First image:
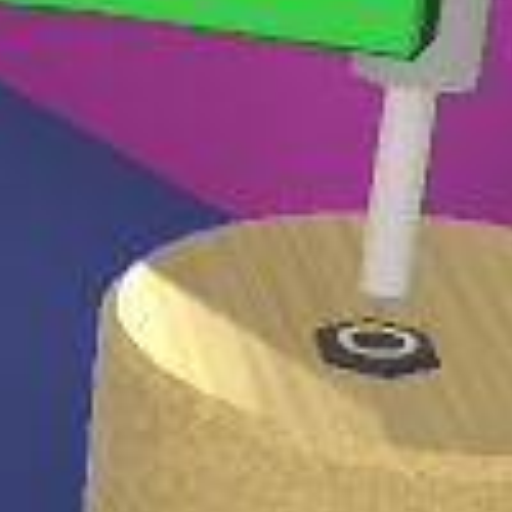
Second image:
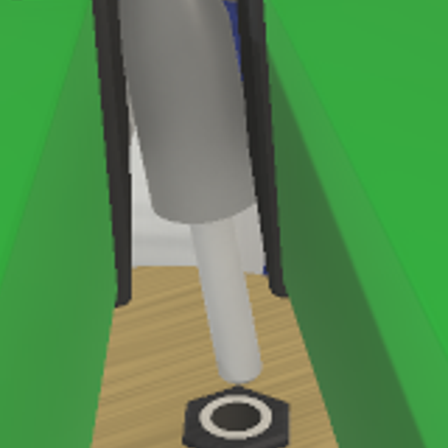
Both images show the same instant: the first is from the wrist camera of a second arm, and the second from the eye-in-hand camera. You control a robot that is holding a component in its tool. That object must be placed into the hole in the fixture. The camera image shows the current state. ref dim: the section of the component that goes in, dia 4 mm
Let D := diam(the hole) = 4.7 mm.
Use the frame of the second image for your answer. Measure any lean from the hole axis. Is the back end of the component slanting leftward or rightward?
It slants leftward.
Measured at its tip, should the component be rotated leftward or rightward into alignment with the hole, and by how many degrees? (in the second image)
Leftward, 6.1°
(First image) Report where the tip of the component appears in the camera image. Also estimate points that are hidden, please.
(381,297)
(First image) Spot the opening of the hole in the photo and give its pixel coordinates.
(377,341)
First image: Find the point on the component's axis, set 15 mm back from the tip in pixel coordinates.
(408,114)
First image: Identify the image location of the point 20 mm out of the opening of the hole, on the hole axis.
(406,105)
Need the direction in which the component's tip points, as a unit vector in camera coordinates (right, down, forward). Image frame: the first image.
[-0.11, 0.92, 0.38]
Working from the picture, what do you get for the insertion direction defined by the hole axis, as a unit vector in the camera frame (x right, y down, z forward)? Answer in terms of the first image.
[-0.07, 0.88, 0.47]
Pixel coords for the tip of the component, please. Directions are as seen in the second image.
(241,375)
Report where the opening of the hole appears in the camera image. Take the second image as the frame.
(236,417)
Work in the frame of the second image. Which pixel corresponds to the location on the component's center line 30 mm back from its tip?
(182,71)
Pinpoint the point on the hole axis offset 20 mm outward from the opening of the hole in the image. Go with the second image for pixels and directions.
(220,216)
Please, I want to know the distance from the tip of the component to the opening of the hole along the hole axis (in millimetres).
4.1 mm
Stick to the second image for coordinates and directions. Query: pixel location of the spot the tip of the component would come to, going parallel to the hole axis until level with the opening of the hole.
(244,416)
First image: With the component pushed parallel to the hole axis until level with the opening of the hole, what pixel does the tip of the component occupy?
(376,344)
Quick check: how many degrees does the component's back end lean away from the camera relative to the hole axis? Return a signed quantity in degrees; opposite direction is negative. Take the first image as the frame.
6.0
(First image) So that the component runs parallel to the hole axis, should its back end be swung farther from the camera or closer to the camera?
closer
